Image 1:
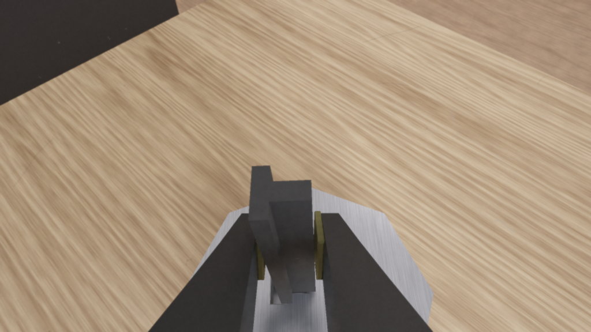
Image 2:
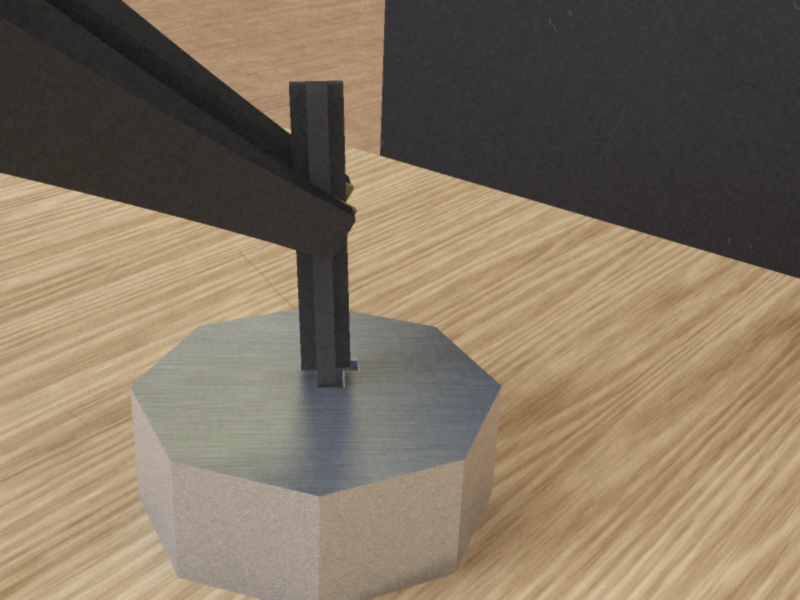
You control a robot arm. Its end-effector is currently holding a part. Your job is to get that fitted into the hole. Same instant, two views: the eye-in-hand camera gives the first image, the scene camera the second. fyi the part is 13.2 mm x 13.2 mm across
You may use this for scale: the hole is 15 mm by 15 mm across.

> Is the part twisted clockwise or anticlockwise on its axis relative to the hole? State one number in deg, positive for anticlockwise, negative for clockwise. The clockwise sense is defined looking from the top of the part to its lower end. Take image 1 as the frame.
+1
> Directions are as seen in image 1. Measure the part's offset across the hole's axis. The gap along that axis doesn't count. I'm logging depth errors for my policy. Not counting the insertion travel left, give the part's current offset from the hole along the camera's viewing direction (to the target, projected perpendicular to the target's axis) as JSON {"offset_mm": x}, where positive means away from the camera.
{"offset_mm": -1.1}
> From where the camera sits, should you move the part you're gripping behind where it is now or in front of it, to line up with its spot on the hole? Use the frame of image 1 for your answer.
Behind
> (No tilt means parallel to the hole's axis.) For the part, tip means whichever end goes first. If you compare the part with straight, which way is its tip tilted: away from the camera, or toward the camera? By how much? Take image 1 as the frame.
Away from the camera, 2 degrees
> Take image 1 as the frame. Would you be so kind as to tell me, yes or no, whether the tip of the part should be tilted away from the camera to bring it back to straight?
No
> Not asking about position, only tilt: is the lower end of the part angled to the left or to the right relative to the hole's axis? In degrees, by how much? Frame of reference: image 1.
right, 4°
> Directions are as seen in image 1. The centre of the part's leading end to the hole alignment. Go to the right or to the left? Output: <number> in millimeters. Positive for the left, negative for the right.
+3.3
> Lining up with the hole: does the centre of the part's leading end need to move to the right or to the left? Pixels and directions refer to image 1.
left
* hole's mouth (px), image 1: (289, 283)
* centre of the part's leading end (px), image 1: (298, 285)
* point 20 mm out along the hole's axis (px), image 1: (289, 266)
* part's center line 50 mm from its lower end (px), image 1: (289, 236)
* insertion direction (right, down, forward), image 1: [-0.01, 0.59, 0.81]
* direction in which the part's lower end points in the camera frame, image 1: [0.05, 0.55, 0.83]
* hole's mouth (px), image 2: (330, 372)
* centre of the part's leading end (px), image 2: (326, 372)
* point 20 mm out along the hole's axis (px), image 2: (331, 305)
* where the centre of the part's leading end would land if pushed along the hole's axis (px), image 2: (326, 378)
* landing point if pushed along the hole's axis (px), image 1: (298, 286)
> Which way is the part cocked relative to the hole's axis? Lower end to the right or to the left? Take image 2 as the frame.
right
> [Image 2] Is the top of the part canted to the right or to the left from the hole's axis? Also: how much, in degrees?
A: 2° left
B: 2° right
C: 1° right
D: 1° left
A
